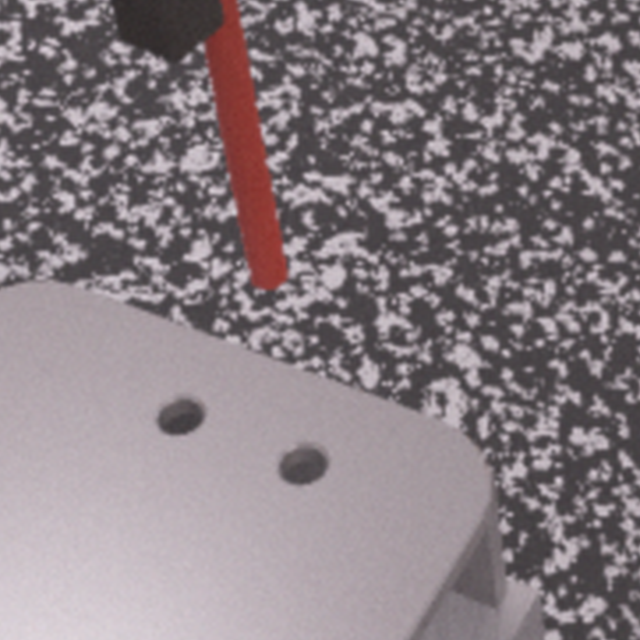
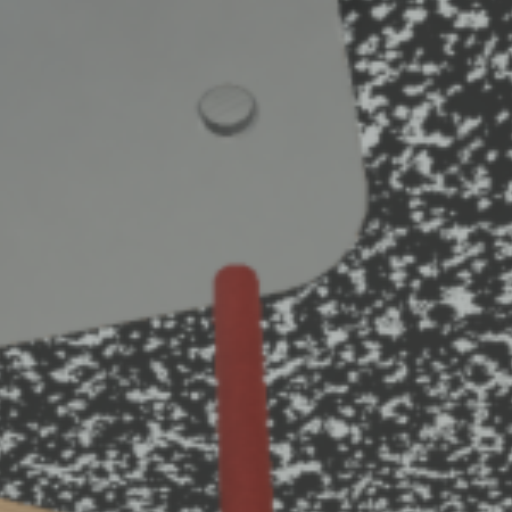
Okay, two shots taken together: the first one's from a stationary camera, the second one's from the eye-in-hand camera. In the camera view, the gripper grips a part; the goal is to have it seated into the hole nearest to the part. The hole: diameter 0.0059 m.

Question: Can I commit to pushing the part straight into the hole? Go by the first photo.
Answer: Yes. It's lined up and straight, so push it straight in.
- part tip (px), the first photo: (269, 277)
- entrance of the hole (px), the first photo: (302, 463)
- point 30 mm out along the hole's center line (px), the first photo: (269, 294)
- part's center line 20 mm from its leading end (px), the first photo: (244, 149)
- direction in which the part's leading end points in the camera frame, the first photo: [0.12, 0.80, 0.58]
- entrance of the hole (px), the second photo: (227, 113)
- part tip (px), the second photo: (235, 282)
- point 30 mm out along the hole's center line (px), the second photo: (234, 261)
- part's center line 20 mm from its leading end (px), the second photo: (241, 406)
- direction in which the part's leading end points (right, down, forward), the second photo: [0.03, -0.68, 0.73]
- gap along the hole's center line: 33.0 mm
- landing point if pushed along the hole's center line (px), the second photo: (227, 118)
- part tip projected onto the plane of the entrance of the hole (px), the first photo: (305, 464)
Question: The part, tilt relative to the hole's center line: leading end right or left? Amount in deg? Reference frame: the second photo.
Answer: right, 0.1°
